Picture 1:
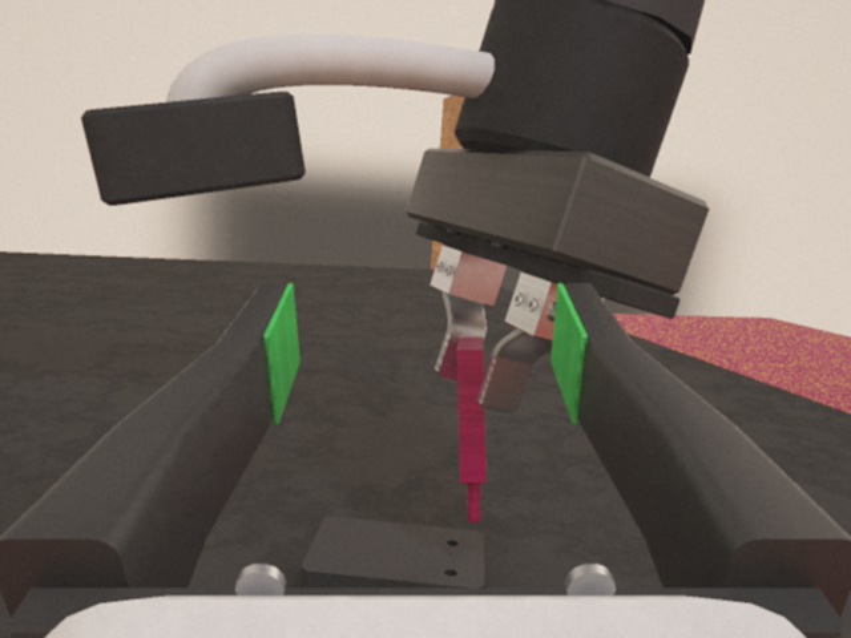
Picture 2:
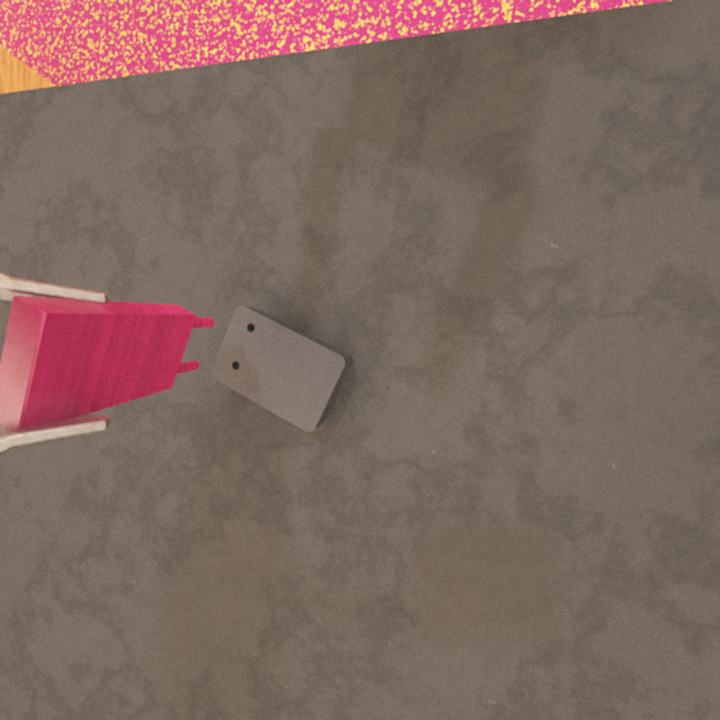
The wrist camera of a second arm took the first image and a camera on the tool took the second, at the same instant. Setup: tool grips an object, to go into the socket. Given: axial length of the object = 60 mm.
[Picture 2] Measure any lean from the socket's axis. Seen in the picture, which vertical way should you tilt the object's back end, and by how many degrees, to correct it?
Up, 6°

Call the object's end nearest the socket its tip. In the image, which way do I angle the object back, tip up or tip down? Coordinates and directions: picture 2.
Tip down

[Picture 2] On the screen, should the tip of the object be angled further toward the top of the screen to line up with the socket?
No

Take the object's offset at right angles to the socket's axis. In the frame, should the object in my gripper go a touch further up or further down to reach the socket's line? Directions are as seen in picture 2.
down

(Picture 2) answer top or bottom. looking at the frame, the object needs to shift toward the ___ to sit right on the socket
bottom

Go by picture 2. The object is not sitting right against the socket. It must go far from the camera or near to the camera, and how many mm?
Near to the camera, by 6.7 mm.

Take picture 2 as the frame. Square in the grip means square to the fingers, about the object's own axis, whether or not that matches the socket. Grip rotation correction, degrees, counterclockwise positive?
+27°

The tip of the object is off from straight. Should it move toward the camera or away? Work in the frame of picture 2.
toward

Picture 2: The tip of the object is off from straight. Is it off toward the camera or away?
away
